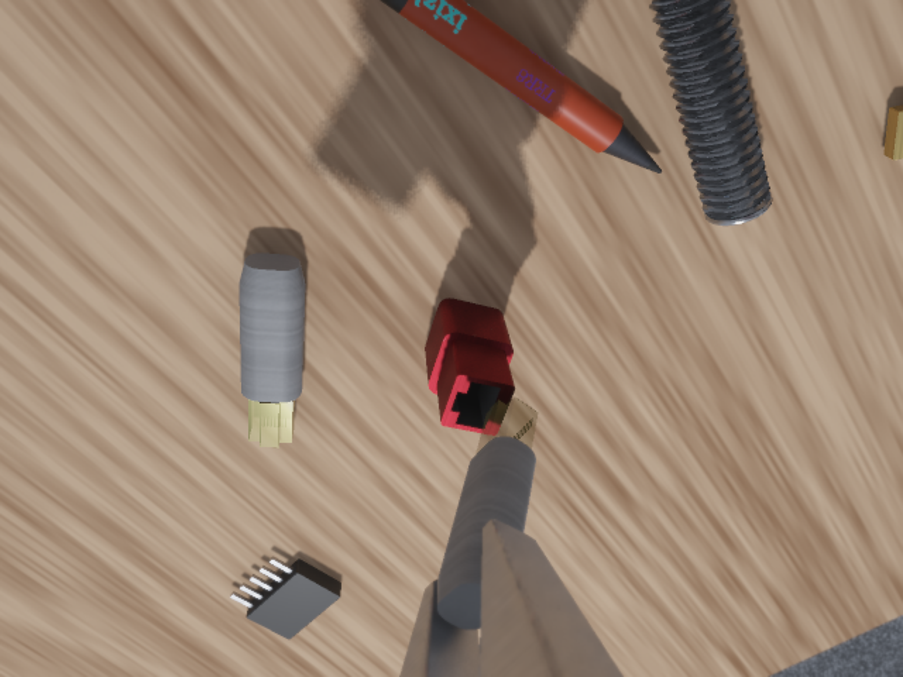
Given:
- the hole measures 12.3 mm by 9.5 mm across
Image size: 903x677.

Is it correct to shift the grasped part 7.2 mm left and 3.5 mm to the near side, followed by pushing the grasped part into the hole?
No. Swing the grasped part's tail end 17° right, pivoting on its tip. Twist it 17° counterclockwise, as seen from its tail end. Then make that move, and slide it straight in.
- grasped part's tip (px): (512, 418)
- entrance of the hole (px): (477, 406)
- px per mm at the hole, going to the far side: 3.5
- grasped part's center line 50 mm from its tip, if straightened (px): (554, 586)
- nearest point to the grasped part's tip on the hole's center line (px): (479, 413)
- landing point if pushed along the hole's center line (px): (510, 411)
